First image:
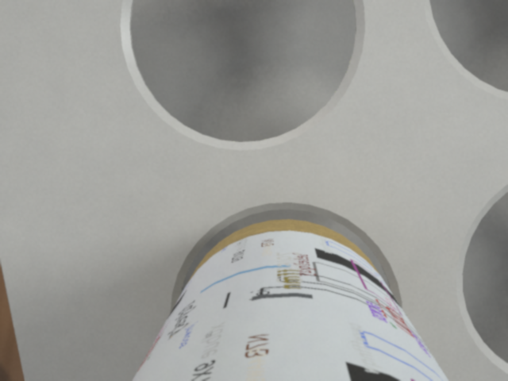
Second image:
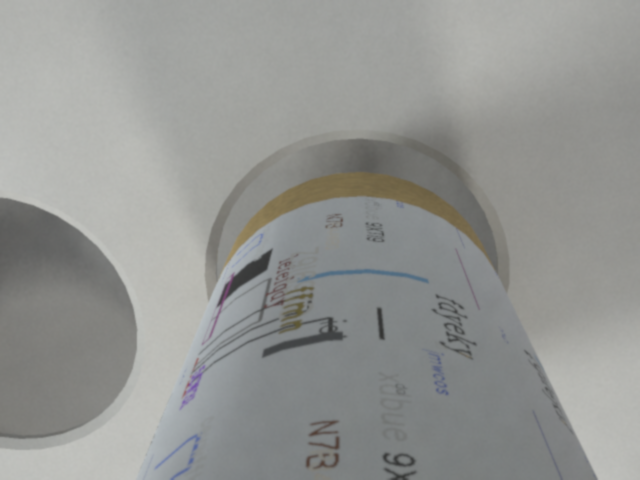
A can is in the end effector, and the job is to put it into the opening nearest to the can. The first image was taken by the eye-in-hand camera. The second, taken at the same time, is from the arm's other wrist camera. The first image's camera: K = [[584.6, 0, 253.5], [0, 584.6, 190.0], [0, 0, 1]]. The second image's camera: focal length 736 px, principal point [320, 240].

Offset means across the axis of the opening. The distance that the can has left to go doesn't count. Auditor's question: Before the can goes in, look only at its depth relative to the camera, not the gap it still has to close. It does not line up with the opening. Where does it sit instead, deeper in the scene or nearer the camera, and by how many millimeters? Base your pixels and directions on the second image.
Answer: Deeper in the scene, 1 mm
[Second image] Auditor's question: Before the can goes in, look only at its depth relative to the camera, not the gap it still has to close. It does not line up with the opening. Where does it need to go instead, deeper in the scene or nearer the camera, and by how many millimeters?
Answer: Nearer the camera, 1 mm
